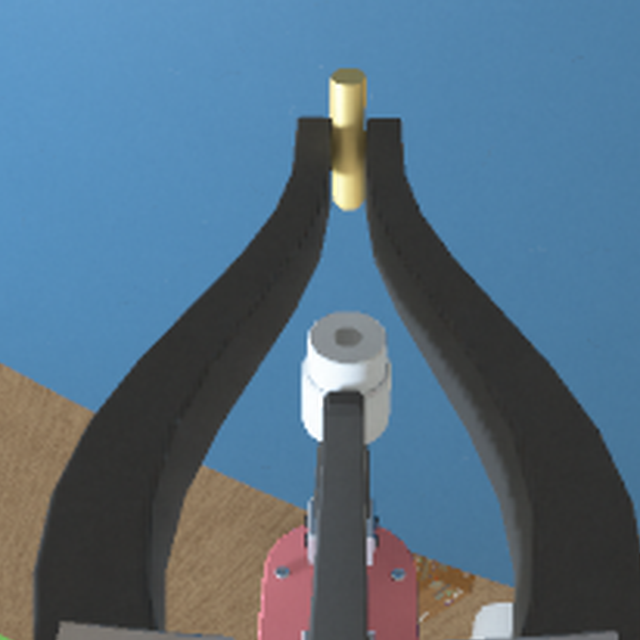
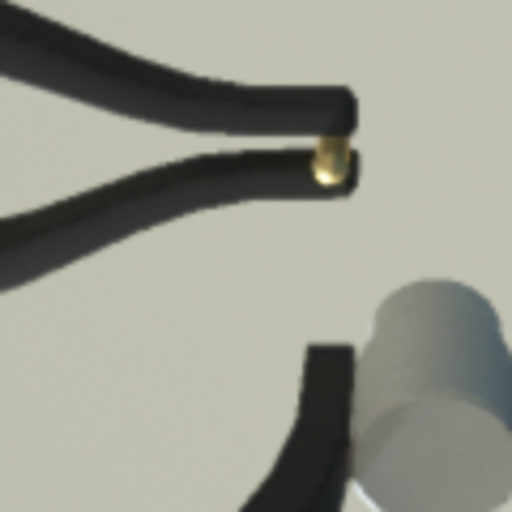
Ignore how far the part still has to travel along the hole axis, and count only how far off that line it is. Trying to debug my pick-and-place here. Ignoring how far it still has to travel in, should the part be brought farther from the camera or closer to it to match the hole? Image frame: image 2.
Closer

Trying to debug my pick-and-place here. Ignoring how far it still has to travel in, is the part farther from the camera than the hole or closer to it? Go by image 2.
Farther

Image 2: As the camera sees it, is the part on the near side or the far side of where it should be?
the far side

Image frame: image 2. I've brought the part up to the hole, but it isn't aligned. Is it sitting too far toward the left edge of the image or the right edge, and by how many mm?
The left edge, 17.6 mm
